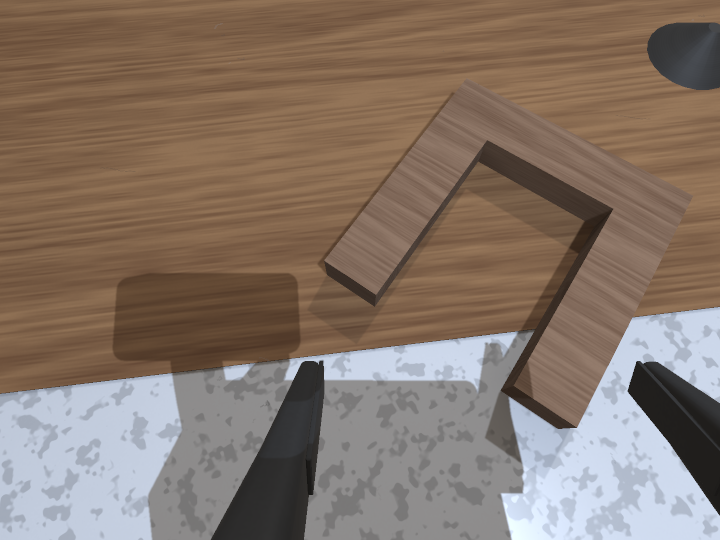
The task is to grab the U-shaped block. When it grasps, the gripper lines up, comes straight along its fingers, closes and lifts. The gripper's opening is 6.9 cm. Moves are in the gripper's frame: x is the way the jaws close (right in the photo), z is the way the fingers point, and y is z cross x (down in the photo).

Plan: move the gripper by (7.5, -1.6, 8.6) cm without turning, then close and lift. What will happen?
It slips out of the fingers as they lift.

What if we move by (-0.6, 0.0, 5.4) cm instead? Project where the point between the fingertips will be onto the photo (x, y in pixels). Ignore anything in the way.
(421, 275)

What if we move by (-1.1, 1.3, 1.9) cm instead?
(417, 370)

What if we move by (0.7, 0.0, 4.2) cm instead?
(469, 291)

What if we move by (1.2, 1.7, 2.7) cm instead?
(489, 365)
